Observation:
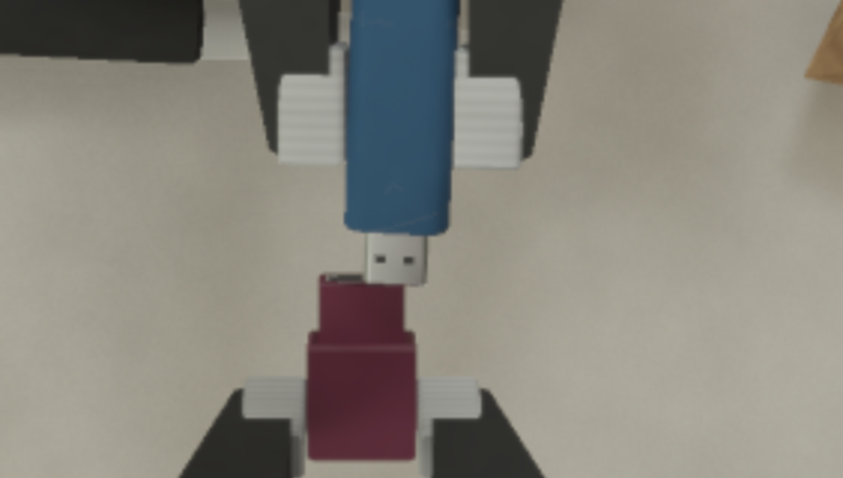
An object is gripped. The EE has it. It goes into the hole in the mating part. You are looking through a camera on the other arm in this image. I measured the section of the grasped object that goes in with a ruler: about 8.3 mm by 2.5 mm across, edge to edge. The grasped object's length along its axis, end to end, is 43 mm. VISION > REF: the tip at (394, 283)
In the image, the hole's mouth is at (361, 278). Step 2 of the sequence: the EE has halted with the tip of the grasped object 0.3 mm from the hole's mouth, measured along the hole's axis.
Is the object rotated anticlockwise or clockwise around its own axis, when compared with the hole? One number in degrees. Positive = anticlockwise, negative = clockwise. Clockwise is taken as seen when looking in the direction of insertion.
-7

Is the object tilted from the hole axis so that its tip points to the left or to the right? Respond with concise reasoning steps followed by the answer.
Tip at (394, 283)
30 mm back along its center line: (403, 44)
If it were straight, that would be at (395, 45)
The difference has a component of 8.1 px to the right
At about 8.18 px/mm, that's 8.1 / 8.18 = 1.0 mm
Its rear end leans asin(1.0 / 30) = 2° that way, so its tip points to the left
=> left

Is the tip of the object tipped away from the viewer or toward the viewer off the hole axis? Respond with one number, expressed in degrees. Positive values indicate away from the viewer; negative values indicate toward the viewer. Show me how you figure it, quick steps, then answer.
If it were straight, the object would be seen about 76° from end-on
It's seen about 78° from end-on
Its rear end leans 78 - 76 = 2° away from the viewer, so its tip points toward the viewer
=> -2
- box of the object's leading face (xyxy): [362, 280, 426, 286]
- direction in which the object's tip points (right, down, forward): [-0.03, 0.97, 0.24]
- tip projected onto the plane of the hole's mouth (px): (394, 285)
